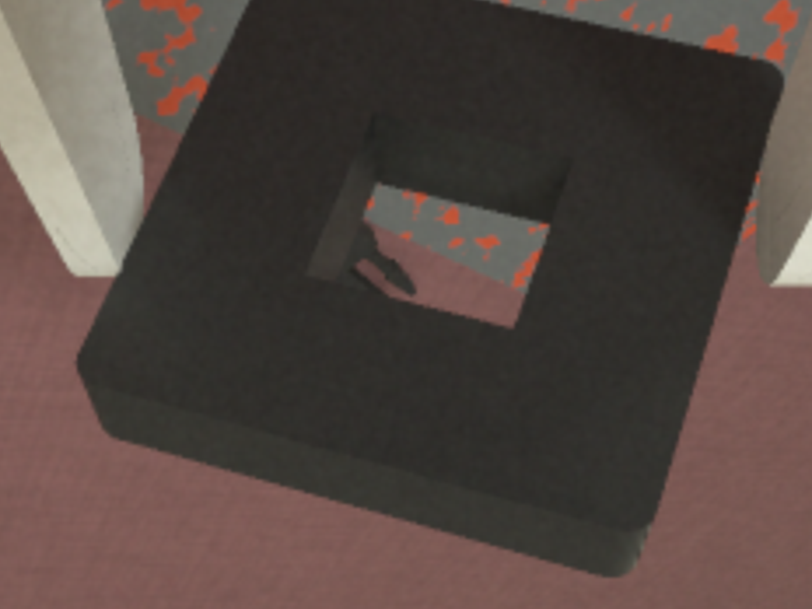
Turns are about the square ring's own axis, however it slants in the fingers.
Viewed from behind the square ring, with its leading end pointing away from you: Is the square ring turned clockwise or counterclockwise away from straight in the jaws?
Clockwise

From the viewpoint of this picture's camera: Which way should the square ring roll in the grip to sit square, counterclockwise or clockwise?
Counterclockwise

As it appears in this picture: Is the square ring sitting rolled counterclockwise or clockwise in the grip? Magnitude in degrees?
16 degrees clockwise

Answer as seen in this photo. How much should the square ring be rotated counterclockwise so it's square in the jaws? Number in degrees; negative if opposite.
16
